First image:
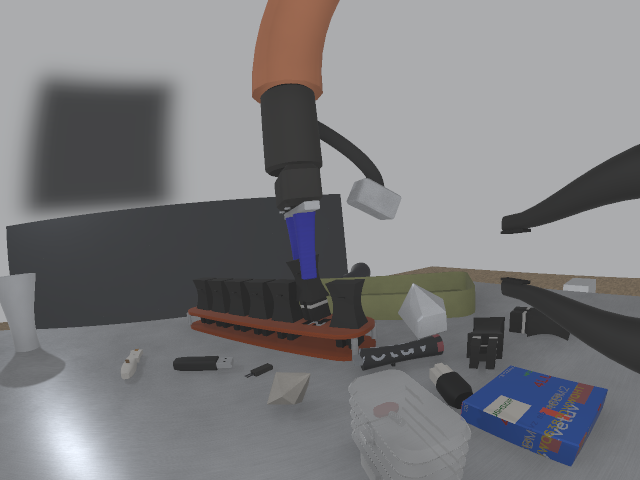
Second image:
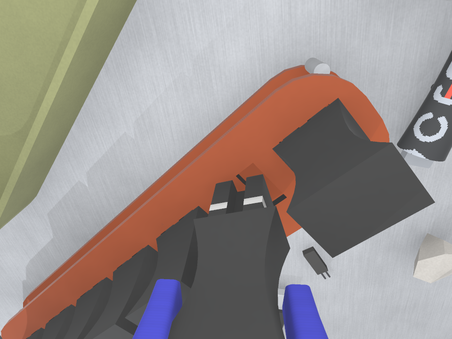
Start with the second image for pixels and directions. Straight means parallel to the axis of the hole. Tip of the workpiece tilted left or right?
Right

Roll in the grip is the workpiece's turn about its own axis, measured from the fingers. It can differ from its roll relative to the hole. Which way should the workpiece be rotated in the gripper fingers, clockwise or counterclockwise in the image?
Clockwise

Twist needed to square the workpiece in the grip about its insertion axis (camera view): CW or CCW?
CW

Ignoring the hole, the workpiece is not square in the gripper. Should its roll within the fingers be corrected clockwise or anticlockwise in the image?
Clockwise

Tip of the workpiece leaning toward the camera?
Yes

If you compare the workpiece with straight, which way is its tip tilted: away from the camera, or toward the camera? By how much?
Toward the camera, 8 degrees

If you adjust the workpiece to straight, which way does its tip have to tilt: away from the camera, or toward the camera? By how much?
Away from the camera, 8 degrees

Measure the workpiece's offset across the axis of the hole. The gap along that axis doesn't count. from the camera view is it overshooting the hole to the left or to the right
to the left

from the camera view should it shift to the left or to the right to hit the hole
to the right

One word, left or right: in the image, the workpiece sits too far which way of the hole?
left

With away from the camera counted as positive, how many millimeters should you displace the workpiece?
2 mm

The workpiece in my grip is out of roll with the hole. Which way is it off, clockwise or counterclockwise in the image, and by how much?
Clockwise, by 24°.

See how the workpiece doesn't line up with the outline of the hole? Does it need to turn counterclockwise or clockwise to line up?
counterclockwise
